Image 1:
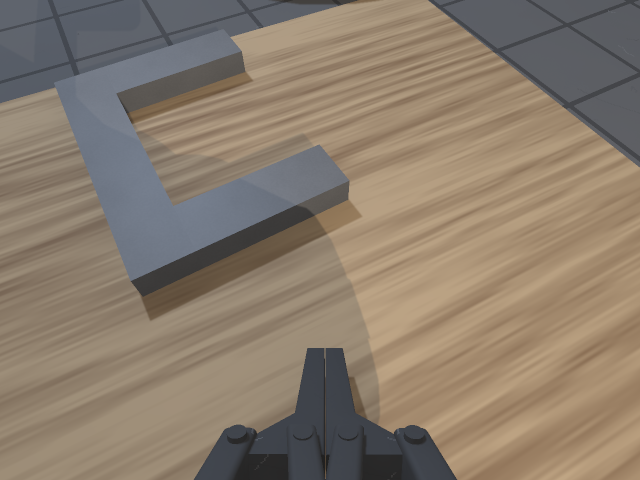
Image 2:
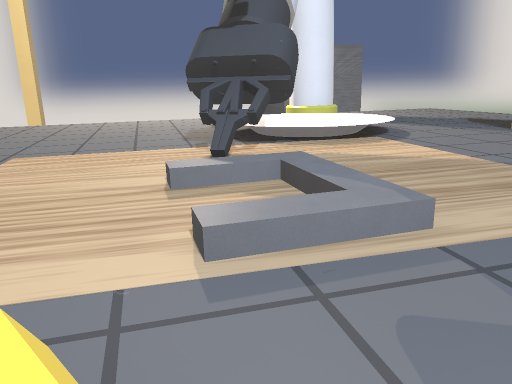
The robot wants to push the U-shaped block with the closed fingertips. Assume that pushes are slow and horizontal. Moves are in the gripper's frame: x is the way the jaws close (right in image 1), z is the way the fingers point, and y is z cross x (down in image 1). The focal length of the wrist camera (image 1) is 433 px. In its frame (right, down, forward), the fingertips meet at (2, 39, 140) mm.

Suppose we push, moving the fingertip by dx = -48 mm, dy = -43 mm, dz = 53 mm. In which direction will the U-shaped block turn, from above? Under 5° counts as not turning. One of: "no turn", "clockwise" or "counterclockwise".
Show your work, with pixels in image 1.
The push goes from (325, 360) to (207, 197).
In image 1, it goes mostly up.
The center of mass is at (169, 145).
The push's line passes through the center of mass.
Pushing up, through the center of mass, slides it with almost no turn.
Answer: no turn
